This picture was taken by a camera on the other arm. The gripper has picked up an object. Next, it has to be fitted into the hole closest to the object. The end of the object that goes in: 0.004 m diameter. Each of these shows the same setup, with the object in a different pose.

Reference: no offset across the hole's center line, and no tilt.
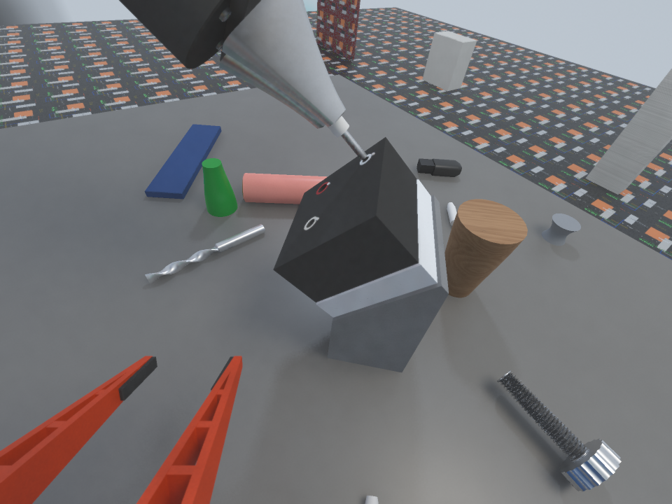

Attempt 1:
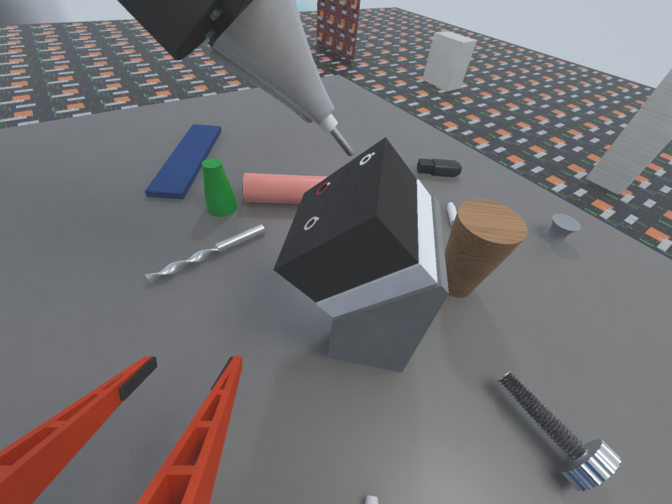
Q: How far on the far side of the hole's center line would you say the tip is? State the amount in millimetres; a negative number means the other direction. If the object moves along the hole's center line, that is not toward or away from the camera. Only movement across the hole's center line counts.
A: 7.1

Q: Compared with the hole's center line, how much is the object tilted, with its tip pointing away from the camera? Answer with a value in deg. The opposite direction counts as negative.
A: 5

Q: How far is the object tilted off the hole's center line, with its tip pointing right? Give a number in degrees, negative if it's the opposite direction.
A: -2

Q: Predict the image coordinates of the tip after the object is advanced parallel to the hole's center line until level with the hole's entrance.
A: (357, 161)

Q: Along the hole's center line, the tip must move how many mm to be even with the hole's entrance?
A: 5.0 mm

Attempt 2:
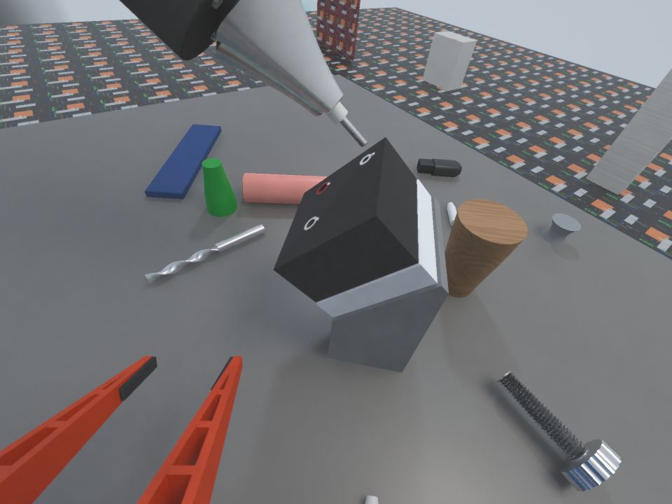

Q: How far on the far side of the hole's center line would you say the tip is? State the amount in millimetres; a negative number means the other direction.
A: 2.1

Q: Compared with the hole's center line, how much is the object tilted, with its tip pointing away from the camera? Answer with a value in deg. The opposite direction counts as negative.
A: 0

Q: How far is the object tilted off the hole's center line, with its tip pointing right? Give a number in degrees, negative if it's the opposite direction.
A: 2

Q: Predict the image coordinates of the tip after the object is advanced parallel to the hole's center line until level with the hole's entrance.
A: (371, 152)

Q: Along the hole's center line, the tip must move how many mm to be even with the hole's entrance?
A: 5.5 mm
